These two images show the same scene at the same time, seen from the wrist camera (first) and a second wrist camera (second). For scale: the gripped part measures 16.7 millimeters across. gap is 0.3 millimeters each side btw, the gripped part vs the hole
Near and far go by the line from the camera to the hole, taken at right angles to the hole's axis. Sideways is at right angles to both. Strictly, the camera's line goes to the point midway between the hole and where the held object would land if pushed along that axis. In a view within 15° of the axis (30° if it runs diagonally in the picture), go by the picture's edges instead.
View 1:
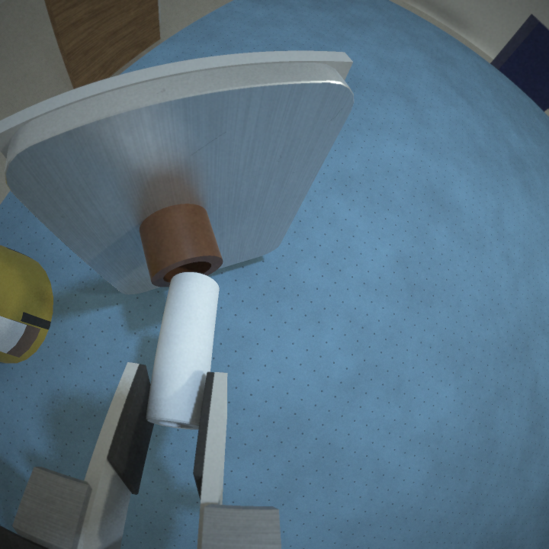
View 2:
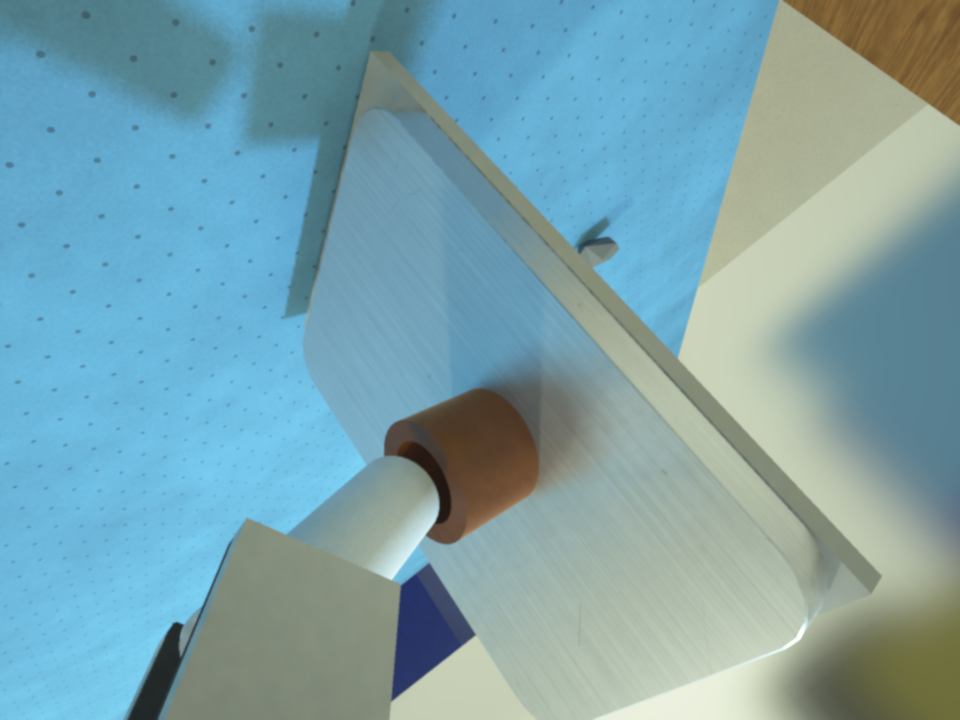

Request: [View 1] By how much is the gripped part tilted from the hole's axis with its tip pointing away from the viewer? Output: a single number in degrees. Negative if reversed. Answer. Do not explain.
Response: 20
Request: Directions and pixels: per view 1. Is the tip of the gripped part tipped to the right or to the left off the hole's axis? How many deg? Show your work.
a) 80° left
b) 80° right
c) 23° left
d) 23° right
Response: Tip at (194, 286)
30 mm back along its center line: (181, 373)
If it were straight, that would be at (224, 373)
The difference has a component of 38.3 px to the left
At about 3.24 px/mm, that's 38.3 / 3.24 = 11.8 mm
Its tail end leans asin(11.8 / 30) = 23° that way, so its tip points to the right
Answer: d
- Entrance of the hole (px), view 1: (187, 272)
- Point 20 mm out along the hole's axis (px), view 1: (205, 328)
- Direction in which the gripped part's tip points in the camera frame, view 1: [0.00, -0.81, 0.59]
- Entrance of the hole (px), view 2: (422, 482)
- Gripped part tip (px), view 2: (397, 497)
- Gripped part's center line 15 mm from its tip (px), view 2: (359, 538)
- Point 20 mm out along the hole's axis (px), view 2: (330, 530)
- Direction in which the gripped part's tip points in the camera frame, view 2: [0.30, -0.24, 0.92]
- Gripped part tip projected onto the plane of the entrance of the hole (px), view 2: (420, 484)
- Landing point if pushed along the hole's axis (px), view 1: (190, 271)
